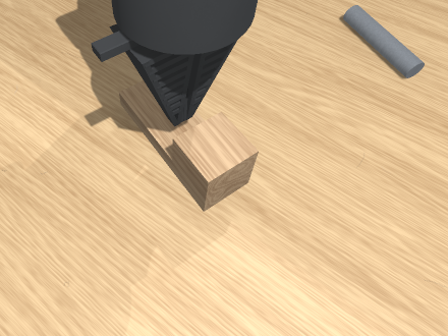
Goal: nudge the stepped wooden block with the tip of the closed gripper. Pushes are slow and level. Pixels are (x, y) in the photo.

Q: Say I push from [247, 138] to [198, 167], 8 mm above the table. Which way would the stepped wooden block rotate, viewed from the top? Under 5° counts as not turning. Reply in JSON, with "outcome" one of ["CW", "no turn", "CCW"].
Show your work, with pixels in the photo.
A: In the photo, it goes mostly left.
The center of mass is at [191, 142]. Projected to the push's height, it's at [191, 148].
The push's line passes below the center of mass.
Pushing left, below the center of mass, turns it clockwise.
Answer: {"outcome": "CW"}
